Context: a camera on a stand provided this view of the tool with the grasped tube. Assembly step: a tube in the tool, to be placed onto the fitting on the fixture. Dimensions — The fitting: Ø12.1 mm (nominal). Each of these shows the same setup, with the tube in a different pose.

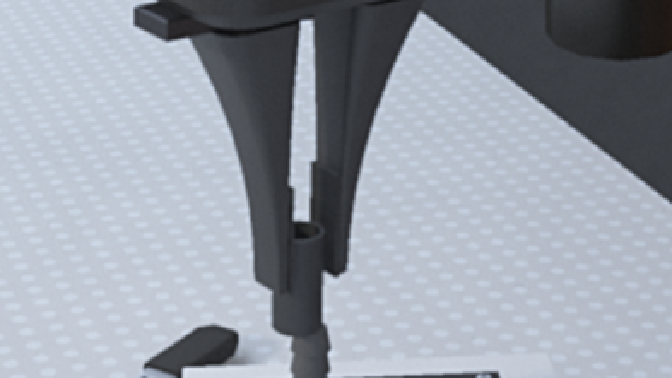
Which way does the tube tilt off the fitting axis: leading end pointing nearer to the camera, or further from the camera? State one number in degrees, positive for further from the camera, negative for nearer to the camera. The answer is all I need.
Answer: 0.0
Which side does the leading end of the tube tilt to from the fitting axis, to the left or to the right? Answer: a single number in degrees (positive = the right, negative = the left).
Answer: 0.0

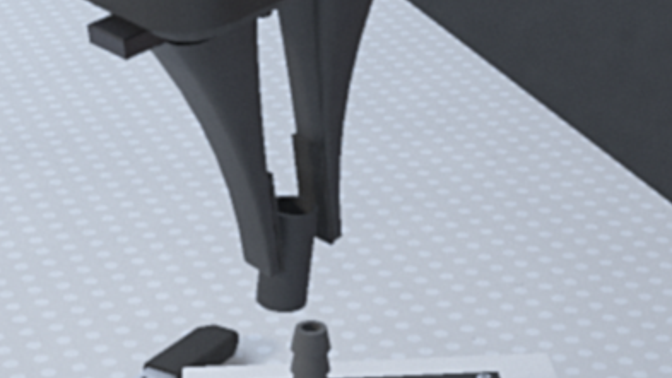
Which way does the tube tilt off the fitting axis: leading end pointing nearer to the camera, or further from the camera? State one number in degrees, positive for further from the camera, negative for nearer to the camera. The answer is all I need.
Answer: 1.0
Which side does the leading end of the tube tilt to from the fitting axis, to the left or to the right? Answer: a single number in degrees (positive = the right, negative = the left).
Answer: -5.2

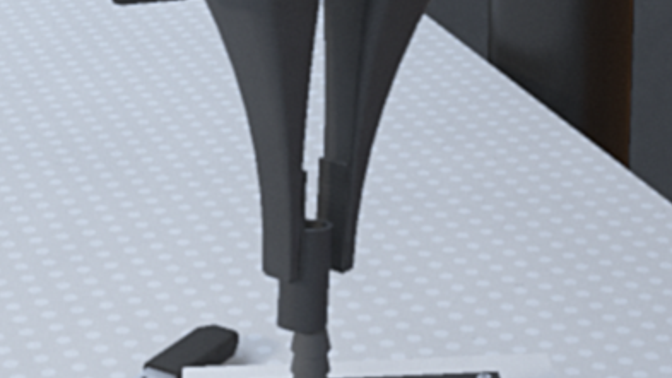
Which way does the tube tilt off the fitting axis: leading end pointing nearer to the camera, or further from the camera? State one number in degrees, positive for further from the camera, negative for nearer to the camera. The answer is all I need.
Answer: -11.0
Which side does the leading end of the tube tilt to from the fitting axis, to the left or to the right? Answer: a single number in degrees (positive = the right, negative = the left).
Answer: -1.7

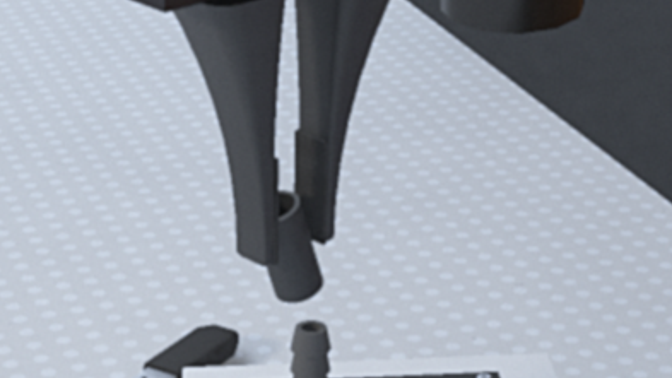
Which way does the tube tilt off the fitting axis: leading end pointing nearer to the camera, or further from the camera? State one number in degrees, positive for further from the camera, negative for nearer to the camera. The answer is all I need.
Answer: 12.5
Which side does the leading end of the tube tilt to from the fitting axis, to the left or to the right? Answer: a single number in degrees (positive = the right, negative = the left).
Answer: 14.5

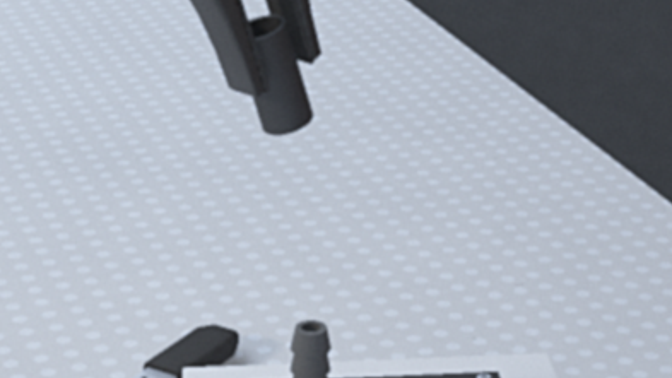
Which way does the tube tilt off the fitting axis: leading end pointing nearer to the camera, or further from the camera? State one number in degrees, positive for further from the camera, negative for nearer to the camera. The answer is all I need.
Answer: 6.0
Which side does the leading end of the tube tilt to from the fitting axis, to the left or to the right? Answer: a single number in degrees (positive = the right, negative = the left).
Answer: 15.8

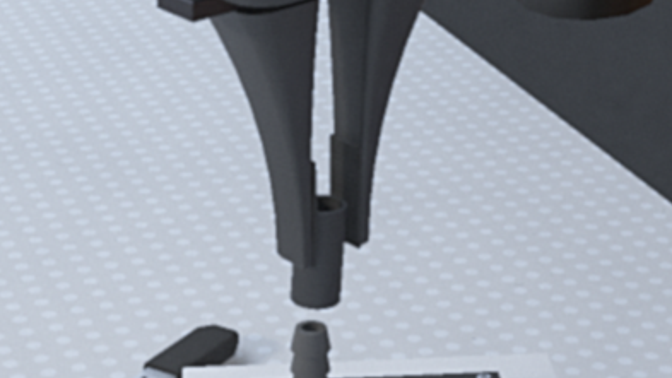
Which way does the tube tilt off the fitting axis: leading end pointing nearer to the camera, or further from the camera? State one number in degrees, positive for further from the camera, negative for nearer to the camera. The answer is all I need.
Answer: -2.0
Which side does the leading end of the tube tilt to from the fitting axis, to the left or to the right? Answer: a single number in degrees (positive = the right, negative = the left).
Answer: -2.4

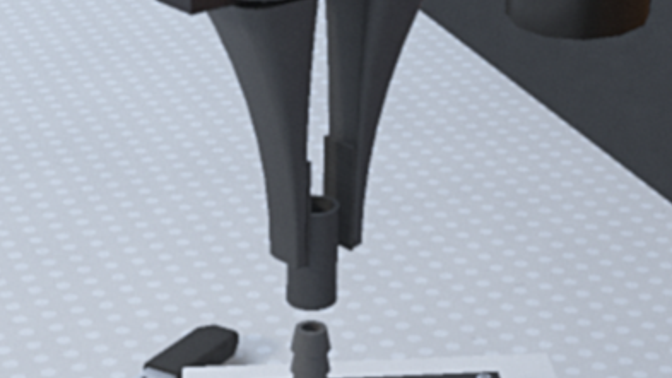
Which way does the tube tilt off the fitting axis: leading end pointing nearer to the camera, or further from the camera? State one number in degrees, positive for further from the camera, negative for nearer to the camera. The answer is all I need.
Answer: 0.0
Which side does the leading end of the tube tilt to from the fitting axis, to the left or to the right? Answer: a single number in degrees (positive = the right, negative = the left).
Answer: 0.0

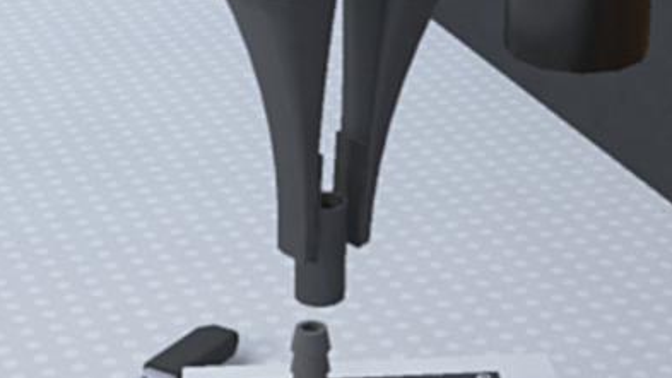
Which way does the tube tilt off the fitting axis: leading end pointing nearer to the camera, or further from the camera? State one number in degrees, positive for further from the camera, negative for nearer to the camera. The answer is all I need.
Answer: 0.0
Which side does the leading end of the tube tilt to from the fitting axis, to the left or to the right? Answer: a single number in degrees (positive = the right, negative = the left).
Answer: 0.0
